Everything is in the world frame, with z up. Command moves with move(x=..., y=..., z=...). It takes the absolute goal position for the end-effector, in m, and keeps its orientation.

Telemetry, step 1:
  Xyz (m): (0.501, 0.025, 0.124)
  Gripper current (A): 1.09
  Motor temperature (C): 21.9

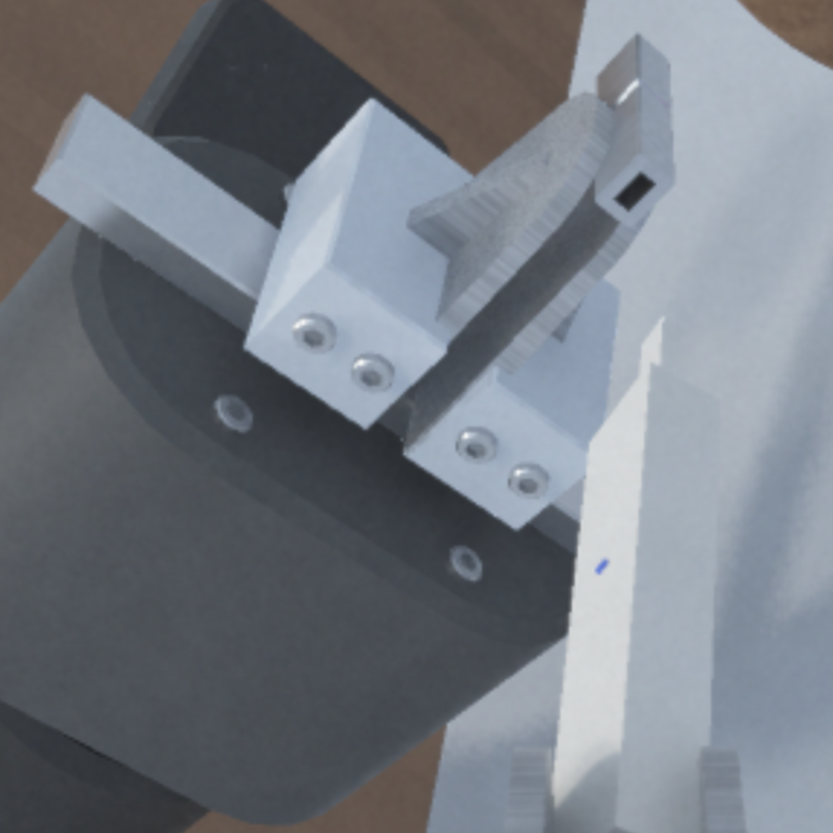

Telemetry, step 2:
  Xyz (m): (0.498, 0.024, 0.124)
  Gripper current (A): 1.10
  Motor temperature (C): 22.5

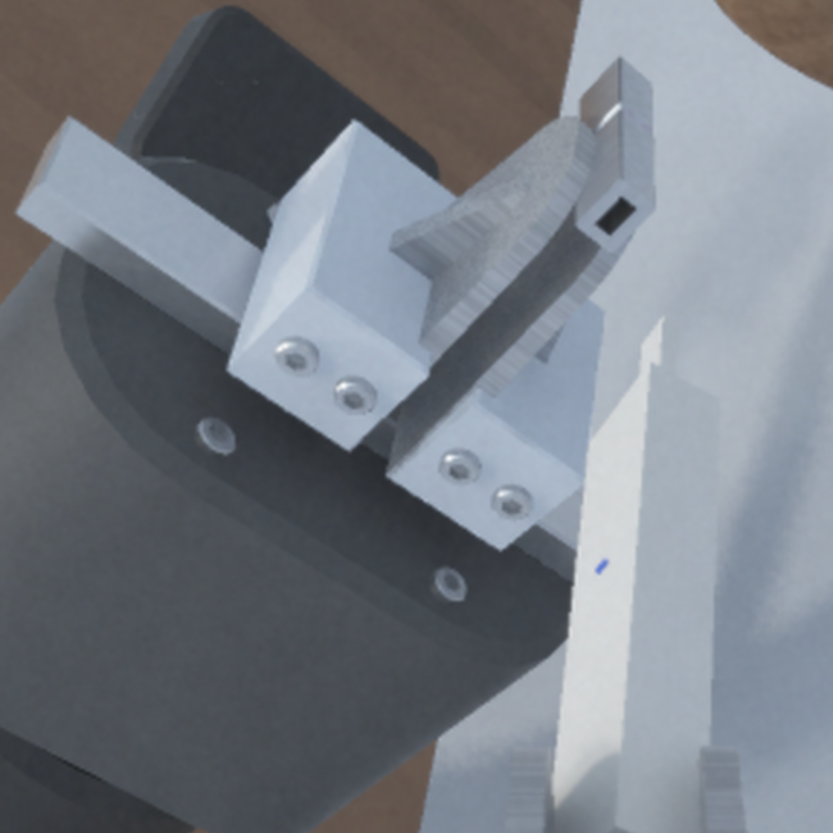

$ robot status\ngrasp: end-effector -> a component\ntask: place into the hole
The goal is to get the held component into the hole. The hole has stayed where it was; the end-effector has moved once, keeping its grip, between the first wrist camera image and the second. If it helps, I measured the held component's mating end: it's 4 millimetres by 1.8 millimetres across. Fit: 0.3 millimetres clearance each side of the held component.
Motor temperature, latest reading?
22.5 C
